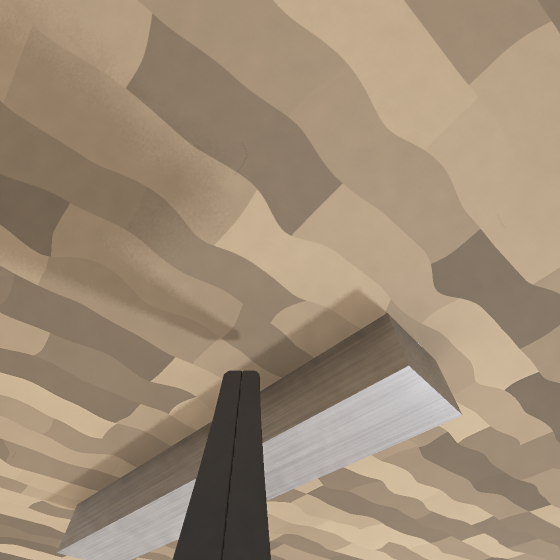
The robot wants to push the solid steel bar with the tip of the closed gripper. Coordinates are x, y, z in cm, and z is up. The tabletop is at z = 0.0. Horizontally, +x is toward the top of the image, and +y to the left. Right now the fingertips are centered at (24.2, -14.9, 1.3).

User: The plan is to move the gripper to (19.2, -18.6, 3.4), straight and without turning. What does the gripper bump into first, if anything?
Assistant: The solid steel bar

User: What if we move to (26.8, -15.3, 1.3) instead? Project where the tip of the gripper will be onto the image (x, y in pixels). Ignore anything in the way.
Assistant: (251, 322)

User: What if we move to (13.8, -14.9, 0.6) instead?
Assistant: (255, 486)
